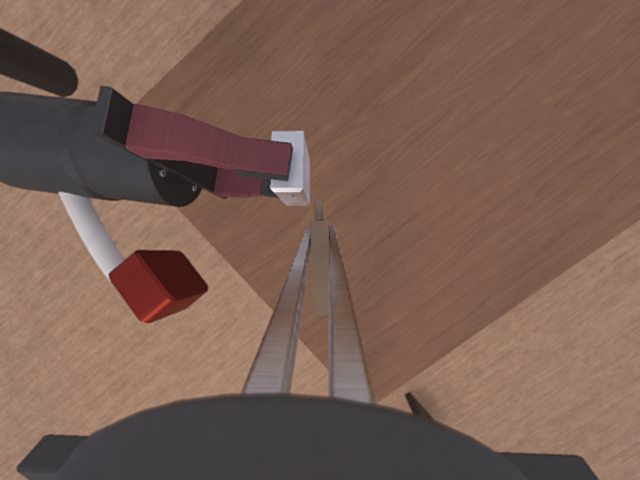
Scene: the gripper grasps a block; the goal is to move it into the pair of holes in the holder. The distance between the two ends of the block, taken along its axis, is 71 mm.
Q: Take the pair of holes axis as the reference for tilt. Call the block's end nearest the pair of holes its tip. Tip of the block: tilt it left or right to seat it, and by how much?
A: Right by 4°
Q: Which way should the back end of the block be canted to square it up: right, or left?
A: It should be canted left.
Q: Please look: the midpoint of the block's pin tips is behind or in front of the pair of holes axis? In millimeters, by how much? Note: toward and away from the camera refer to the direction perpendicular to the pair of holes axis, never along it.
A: Hard to tell from this view: probably between 3.0 mm in front and 10.0 mm behind. I'd look again from closer, or from another side.
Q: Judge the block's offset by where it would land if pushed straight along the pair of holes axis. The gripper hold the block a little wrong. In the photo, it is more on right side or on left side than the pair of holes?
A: Right side
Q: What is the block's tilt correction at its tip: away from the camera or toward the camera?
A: The tip needs 4° away from the camera.
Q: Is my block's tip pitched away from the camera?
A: No.
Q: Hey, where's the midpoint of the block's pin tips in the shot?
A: (318, 202)
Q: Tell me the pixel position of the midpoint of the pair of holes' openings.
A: (294, 200)
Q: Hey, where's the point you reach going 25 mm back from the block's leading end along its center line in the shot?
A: (320, 238)
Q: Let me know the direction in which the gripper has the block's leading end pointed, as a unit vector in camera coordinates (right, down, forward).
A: [-0.06, -1.00, 0.00]
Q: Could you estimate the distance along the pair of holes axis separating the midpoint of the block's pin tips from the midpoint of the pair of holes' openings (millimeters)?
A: 1.3 mm
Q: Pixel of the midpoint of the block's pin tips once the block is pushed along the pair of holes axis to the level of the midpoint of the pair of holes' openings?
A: (318, 200)
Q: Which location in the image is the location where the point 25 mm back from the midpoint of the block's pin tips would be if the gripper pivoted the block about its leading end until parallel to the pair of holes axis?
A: (318, 238)
